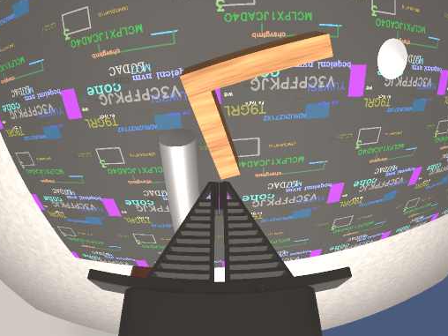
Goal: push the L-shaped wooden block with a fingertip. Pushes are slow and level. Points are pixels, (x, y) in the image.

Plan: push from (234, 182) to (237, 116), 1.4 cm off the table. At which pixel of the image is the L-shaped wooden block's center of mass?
(239, 91)

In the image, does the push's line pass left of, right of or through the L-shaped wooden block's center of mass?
Through it

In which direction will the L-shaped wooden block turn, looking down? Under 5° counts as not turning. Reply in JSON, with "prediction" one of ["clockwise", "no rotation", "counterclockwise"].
{"prediction": "no rotation"}
